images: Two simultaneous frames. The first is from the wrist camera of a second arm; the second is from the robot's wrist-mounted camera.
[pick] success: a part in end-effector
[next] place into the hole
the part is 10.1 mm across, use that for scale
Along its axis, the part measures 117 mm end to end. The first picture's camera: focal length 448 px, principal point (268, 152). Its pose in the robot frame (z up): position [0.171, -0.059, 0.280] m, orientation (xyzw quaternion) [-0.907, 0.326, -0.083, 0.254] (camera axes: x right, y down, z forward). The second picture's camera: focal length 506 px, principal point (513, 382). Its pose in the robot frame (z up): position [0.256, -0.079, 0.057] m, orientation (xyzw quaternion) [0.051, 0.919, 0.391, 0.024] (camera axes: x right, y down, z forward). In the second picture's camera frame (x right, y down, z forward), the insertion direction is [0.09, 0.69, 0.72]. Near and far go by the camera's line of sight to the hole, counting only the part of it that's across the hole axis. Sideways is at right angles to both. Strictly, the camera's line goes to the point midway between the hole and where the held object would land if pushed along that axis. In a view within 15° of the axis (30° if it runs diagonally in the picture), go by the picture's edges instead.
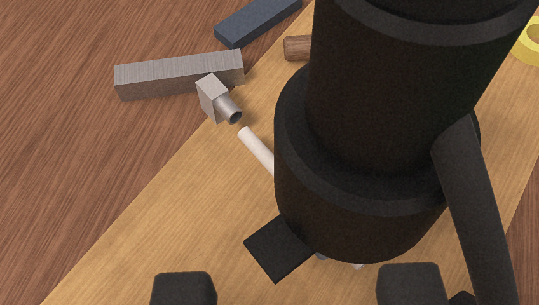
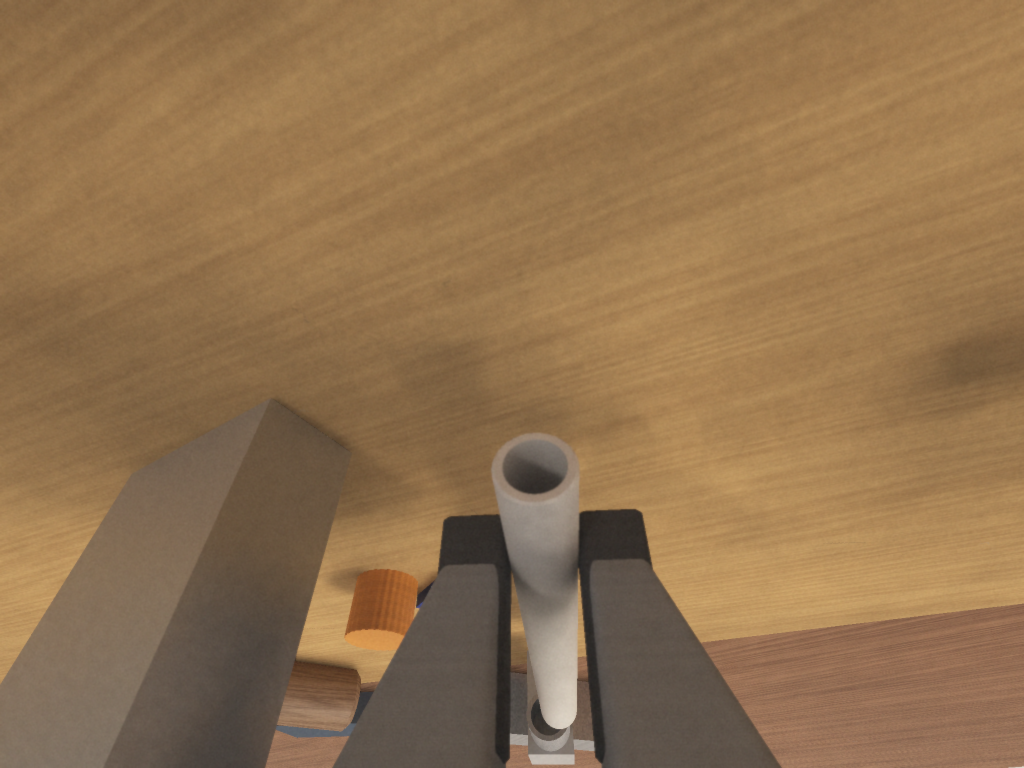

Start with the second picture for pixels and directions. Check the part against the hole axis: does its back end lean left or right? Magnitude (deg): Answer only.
0°
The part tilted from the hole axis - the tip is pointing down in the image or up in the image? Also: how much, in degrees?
0°
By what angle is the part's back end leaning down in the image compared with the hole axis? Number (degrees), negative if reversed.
0
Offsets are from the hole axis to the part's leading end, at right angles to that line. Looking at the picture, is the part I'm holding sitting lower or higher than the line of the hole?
lower
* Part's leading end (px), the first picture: (243, 132)
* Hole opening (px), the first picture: (235, 117)
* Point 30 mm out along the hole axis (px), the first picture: (261, 146)
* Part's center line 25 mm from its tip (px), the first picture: (265, 156)
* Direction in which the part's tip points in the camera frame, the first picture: [-0.61, -0.67, 0.41]
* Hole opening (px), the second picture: (548, 714)
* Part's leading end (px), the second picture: (558, 707)
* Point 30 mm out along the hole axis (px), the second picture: (543, 689)
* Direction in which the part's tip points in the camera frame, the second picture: [0.09, 0.69, 0.71]
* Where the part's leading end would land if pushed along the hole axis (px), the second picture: (559, 718)
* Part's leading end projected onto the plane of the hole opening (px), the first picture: (231, 119)
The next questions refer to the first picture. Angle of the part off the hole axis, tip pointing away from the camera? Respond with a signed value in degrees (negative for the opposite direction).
0
